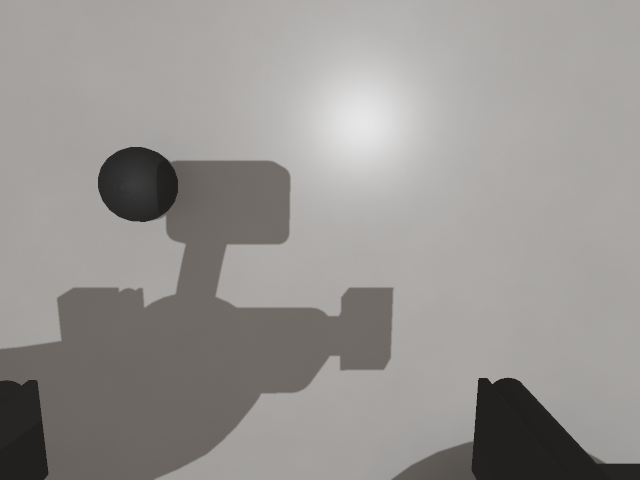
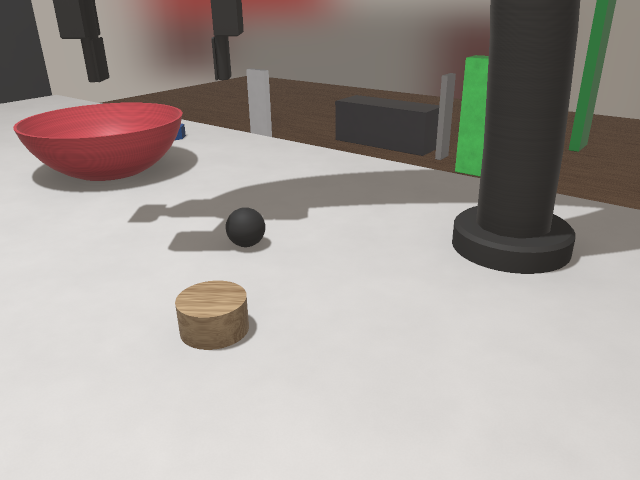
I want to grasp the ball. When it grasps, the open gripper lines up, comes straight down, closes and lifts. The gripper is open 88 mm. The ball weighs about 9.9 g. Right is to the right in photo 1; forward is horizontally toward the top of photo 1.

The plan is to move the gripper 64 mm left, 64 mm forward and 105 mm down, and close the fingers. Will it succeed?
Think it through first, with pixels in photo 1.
Open fingertips: (18, 132) and (236, 133)
Their height above the table: 20 mm
Way in: clear.
The fingers overlap it by 7 mm from their tips.
They meet a corner or a slope.
That's too steep for friction to hold.
Answer: No

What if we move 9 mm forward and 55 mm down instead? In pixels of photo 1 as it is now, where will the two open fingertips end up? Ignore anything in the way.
(142, 298) and (414, 297)

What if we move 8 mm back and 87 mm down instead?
(174, 316) and (395, 316)

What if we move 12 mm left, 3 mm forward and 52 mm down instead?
(100, 322) and (379, 321)

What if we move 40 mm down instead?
(124, 346) and (425, 345)

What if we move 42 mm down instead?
(127, 342) and (423, 341)

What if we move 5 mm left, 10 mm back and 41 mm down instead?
(112, 374) and (408, 373)
